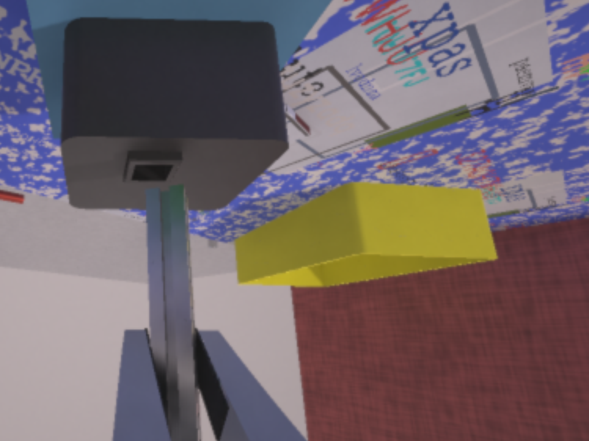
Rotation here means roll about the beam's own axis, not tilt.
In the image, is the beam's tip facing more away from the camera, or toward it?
away
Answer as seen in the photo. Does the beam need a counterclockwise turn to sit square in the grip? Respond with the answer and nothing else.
no
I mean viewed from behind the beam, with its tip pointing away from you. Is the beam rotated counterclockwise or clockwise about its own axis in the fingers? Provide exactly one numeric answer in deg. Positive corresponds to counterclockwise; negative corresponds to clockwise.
21
